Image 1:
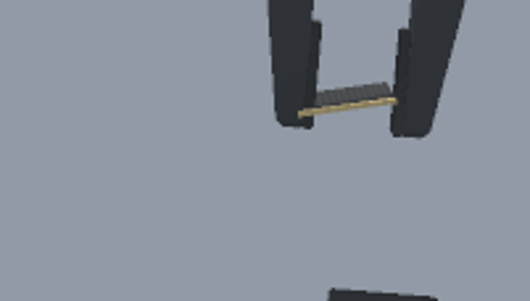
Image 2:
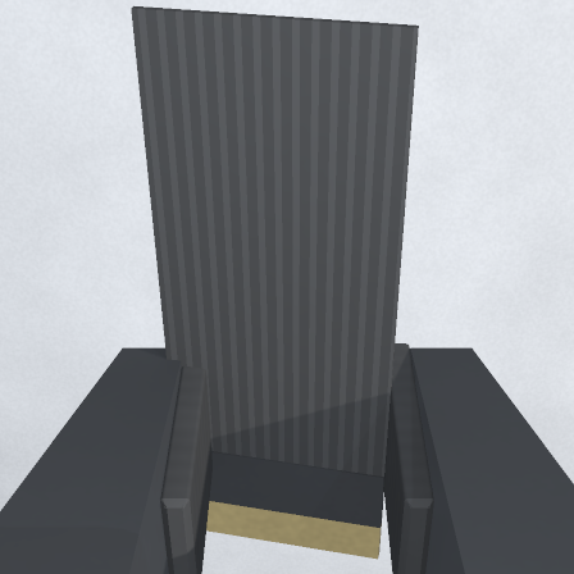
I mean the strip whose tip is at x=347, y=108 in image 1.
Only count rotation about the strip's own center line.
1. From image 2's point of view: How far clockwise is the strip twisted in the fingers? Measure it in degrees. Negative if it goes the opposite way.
13
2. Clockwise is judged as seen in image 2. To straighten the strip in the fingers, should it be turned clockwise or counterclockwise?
Counterclockwise
